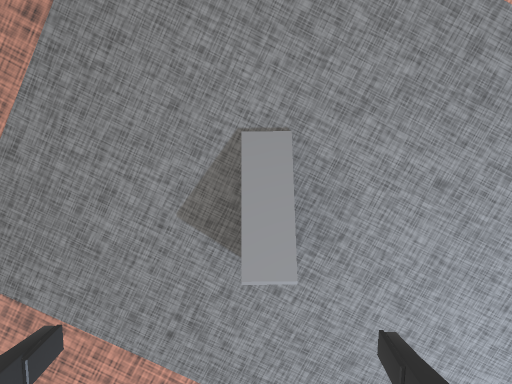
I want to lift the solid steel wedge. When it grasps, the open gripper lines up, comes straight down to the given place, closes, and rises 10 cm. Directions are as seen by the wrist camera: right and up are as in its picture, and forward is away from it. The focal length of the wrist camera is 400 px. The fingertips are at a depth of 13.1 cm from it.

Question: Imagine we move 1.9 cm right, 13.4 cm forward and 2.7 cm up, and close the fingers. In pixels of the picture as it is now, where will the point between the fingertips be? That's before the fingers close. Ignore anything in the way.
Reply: [266, 224]

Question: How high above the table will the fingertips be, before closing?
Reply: 1.6 cm

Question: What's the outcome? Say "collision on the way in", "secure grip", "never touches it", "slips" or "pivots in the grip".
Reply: secure grip

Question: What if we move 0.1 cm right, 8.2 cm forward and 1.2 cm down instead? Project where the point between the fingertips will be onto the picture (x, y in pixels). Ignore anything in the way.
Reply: [235, 305]

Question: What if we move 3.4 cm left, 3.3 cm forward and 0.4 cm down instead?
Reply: [145, 318]

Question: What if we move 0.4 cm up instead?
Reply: [220, 328]

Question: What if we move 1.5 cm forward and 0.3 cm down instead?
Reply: [223, 332]

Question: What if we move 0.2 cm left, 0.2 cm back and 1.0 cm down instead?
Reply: [212, 373]

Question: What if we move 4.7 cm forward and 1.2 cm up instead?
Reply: [229, 273]
